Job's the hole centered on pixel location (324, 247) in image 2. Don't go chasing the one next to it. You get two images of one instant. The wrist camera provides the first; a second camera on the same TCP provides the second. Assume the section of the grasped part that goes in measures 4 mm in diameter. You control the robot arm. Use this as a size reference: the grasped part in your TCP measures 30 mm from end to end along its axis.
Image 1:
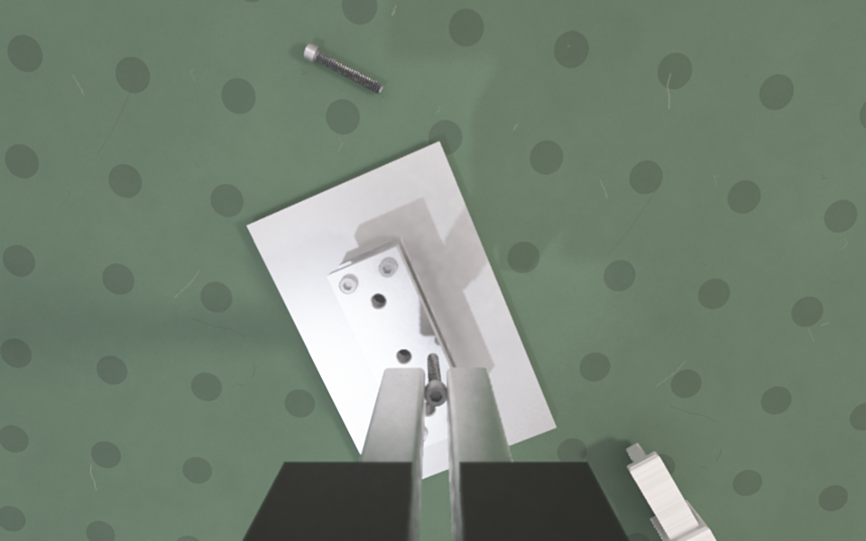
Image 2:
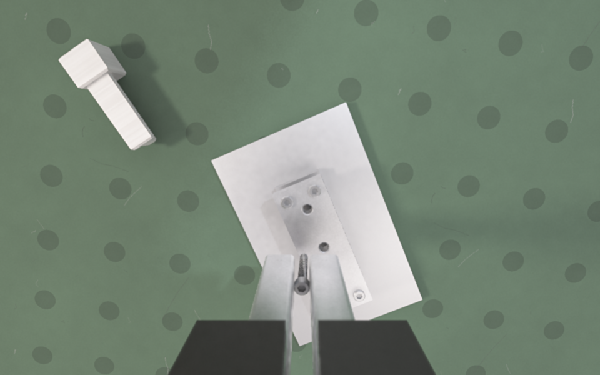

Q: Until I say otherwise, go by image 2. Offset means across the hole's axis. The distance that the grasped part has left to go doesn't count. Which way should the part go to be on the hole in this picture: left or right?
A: right
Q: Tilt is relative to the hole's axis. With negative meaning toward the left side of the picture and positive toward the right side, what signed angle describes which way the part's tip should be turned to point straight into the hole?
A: -2°
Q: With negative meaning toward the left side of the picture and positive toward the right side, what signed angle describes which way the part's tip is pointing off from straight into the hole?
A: +2°
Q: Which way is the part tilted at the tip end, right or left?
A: Right
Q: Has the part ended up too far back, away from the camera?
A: Yes
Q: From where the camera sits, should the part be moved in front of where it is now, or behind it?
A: in front
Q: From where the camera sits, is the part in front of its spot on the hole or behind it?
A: behind
